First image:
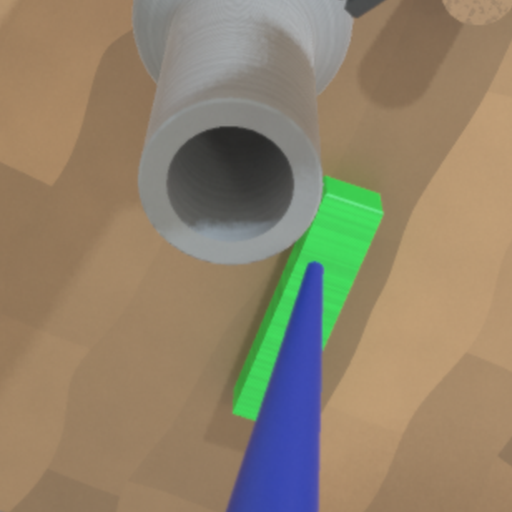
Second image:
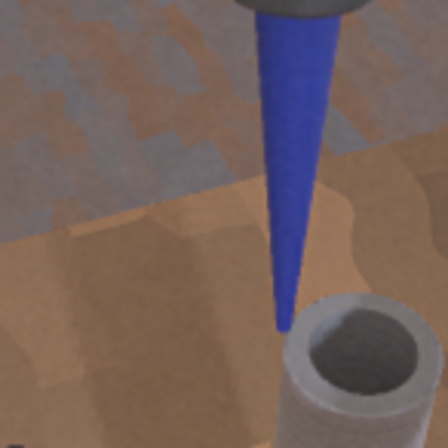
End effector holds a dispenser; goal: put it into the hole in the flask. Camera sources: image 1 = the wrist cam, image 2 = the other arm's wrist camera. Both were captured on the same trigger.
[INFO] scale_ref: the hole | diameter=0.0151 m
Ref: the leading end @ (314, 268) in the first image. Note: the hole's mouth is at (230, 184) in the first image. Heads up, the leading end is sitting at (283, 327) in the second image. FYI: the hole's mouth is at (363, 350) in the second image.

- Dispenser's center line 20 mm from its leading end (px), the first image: (294, 387)
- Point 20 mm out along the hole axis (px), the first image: (224, 267)
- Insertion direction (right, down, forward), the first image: [0.01, -0.37, 0.93]
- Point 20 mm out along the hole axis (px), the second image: (380, 250)
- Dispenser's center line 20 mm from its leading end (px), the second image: (289, 199)
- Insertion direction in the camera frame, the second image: [-0.05, 0.68, 0.73]
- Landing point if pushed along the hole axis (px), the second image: (280, 366)
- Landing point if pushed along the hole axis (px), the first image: (313, 234)
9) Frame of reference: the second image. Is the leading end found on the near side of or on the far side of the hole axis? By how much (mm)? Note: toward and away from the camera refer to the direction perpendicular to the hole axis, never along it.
4.7 mm to the near side
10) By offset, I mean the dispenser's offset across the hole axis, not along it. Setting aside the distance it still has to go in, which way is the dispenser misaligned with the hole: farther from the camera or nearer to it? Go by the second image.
Nearer
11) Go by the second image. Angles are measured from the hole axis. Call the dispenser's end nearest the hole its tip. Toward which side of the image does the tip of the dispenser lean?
Right
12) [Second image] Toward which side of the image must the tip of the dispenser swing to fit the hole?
Left
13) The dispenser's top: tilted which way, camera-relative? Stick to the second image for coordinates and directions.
Away from the camera.
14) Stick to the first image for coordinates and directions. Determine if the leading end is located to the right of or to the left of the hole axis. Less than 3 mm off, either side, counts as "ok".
Right
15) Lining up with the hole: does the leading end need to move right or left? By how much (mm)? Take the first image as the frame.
9.9 mm left
